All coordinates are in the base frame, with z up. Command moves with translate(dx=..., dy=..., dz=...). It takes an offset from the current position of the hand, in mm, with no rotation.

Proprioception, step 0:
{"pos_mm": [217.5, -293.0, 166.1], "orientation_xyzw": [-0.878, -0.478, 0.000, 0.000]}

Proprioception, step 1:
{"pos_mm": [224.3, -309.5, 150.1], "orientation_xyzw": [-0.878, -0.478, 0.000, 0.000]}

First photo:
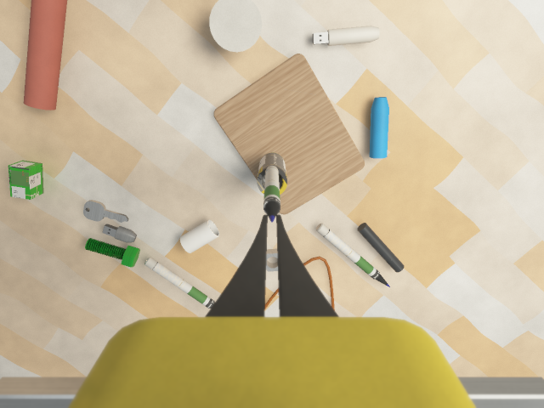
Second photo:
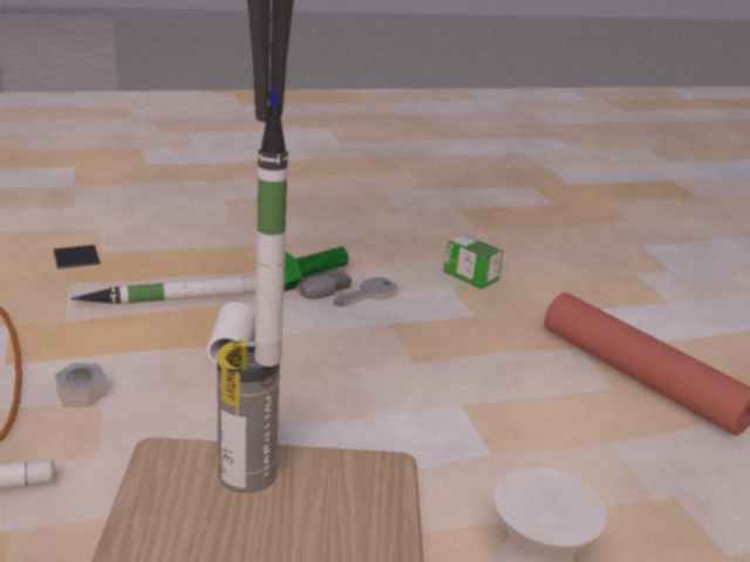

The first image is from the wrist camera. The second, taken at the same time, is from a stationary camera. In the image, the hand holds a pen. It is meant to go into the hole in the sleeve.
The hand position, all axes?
[224.3, -309.5, 150.1]

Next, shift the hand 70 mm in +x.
translate(dx=70.0, dy=0.0, dz=0.0)

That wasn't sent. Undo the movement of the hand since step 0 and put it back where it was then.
translate(dx=-6.8, dy=16.5, dz=16.0)
